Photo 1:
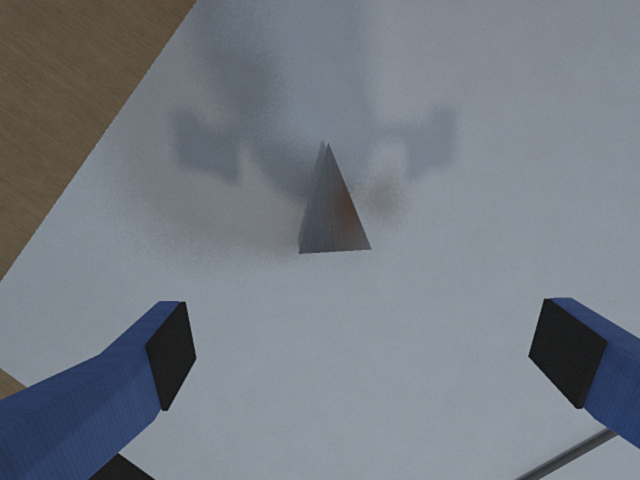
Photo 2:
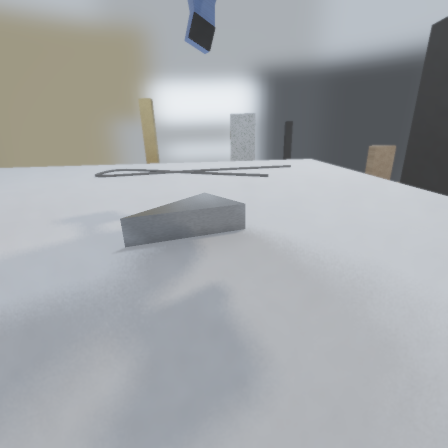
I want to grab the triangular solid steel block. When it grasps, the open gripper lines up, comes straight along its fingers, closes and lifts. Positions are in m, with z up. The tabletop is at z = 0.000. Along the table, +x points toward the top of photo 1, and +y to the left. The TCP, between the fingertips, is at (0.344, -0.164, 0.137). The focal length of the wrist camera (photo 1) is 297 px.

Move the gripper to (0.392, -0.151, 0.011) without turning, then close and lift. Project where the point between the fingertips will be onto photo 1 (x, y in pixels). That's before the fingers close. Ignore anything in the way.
(322, 212)

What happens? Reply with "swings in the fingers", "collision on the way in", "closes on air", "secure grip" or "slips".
secure grip

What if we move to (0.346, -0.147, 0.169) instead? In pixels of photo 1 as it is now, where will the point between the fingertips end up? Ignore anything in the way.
(296, 365)

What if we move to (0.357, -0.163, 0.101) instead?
(347, 274)
